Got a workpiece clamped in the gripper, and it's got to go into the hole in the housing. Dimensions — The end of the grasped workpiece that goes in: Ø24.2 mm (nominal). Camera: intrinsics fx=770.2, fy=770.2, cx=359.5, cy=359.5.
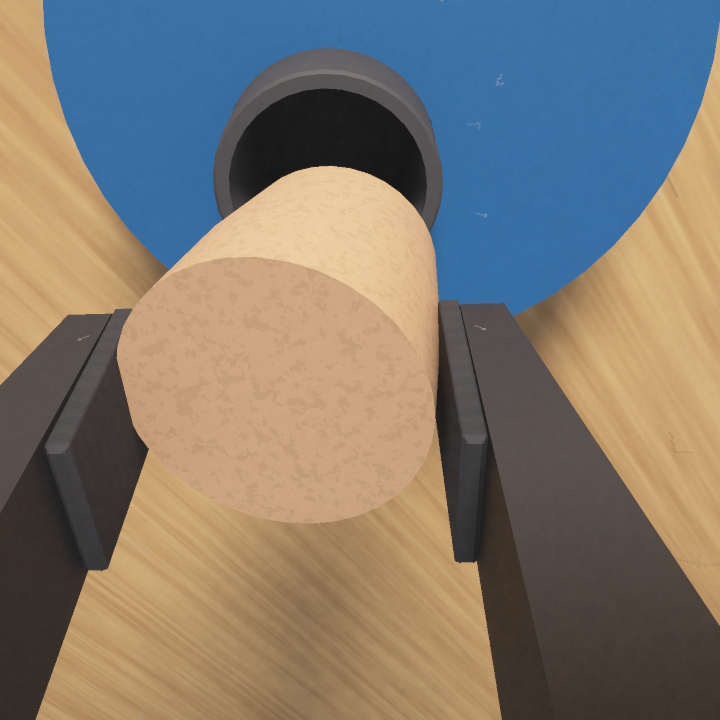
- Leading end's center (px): (336, 263)
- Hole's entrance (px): (328, 189)
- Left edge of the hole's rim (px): (229, 181)
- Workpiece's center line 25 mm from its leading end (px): (271, 405)
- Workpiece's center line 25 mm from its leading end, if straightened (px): (328, 409)
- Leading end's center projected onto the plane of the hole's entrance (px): (339, 195)
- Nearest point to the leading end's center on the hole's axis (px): (322, 257)
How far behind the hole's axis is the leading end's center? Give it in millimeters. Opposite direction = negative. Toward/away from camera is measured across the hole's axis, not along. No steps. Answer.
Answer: +0.6
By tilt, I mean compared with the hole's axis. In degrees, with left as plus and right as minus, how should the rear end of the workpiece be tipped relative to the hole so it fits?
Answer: -10°
